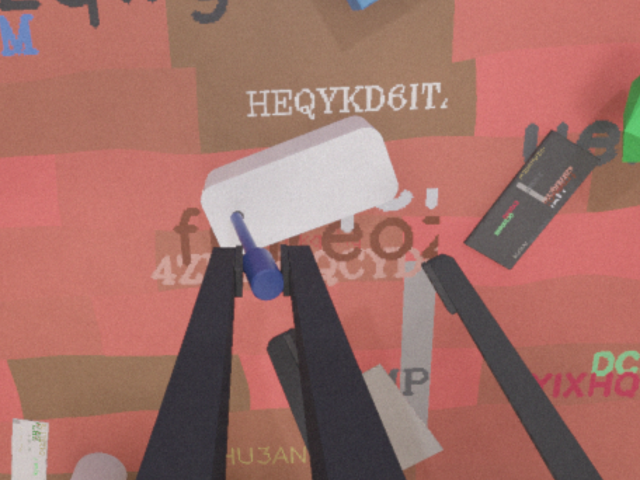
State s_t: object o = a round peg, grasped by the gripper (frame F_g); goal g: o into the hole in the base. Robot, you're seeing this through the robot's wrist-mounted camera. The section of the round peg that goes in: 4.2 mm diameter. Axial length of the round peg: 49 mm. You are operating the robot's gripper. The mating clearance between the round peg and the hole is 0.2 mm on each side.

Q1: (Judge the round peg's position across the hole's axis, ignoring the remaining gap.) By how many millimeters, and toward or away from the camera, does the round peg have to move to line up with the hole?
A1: 0.9 mm away from the camera.

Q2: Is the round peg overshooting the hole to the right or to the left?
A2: left

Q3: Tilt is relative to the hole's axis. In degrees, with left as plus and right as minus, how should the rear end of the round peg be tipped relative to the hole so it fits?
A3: +11.7°

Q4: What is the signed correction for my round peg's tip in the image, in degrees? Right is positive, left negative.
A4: 11.7°

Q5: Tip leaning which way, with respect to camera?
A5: Away from the camera.

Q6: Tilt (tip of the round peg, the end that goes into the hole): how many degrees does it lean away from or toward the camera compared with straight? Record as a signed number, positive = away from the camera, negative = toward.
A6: 2.4°
